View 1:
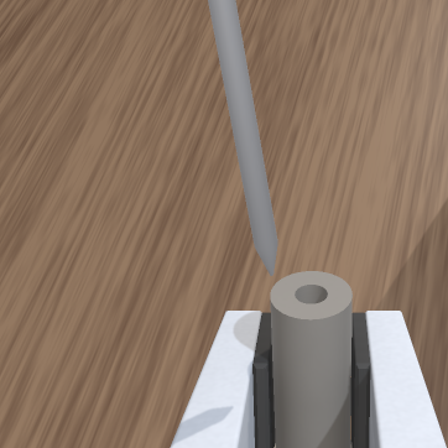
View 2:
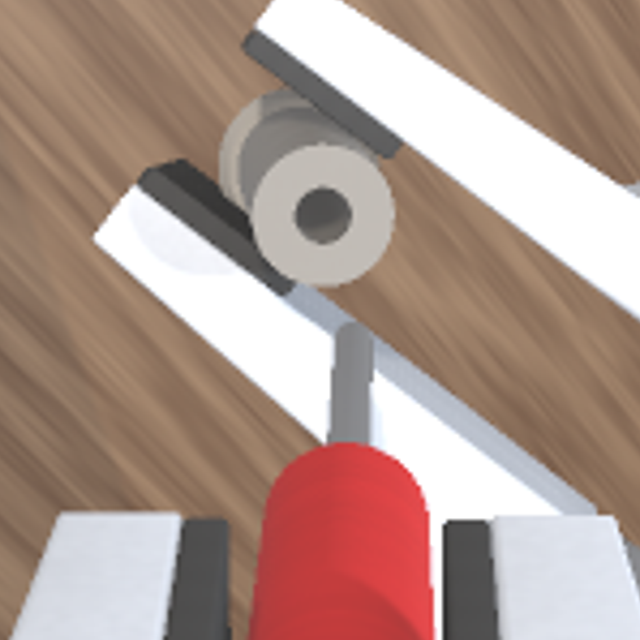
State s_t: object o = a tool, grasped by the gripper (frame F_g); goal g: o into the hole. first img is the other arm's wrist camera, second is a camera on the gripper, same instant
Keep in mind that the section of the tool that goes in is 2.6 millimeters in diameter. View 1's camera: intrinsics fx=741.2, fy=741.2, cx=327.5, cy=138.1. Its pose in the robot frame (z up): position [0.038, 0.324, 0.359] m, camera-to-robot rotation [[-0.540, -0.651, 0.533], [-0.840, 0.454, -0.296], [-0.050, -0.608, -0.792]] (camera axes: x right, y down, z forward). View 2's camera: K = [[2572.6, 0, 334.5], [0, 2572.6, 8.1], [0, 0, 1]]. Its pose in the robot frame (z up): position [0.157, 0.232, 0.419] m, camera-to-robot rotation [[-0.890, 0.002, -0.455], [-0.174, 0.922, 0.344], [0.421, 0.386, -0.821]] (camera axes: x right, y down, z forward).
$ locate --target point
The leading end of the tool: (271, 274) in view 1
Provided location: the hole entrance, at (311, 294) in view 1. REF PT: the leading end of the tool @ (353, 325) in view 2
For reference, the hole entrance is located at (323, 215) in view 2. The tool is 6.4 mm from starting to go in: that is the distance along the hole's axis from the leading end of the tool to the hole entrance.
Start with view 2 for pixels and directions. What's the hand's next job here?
Tilt the tool's back end 5.4 deg right and 5.0 deg up in the image, pivoting on its tip. Move the tool 1.6 mm left and 6.6 mm up in the image. Then push it straight in.
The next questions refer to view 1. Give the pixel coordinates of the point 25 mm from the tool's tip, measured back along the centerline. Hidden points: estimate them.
(233, 61)
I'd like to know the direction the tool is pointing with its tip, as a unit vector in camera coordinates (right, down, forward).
[0.13, 0.92, 0.37]
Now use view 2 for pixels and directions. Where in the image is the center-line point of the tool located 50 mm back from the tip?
(343, 601)
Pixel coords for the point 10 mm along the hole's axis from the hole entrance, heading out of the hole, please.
(334, 237)
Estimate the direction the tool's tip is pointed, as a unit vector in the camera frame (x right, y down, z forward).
[0.02, -0.15, 0.99]
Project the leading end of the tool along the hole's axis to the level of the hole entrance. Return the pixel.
(346, 308)
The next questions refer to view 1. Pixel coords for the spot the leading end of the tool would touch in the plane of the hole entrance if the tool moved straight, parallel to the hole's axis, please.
(273, 321)
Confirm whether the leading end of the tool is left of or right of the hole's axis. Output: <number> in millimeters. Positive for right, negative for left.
-4.6
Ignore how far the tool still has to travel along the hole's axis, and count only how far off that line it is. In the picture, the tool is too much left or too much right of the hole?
Too much left
